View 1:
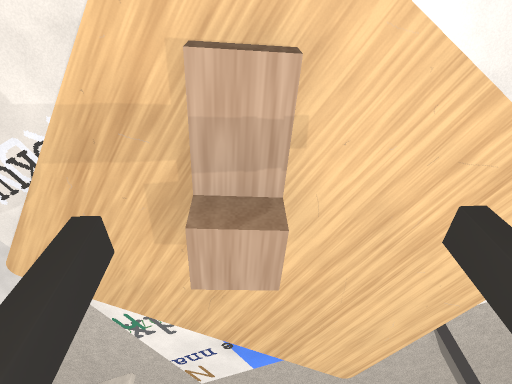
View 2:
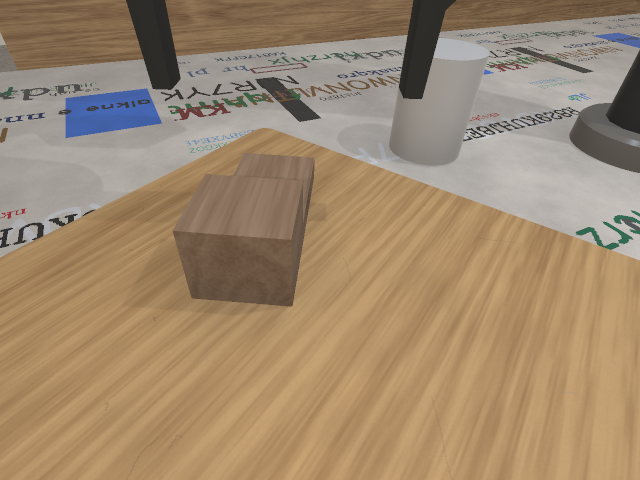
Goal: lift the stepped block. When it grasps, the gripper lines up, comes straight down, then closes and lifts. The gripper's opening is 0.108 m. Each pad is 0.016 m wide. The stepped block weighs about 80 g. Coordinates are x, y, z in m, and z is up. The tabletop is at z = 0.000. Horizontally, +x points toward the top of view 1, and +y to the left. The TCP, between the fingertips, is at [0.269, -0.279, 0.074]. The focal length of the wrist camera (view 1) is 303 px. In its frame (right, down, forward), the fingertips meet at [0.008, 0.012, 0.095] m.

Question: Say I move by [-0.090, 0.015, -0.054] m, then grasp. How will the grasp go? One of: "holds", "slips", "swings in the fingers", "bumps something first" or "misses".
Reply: misses
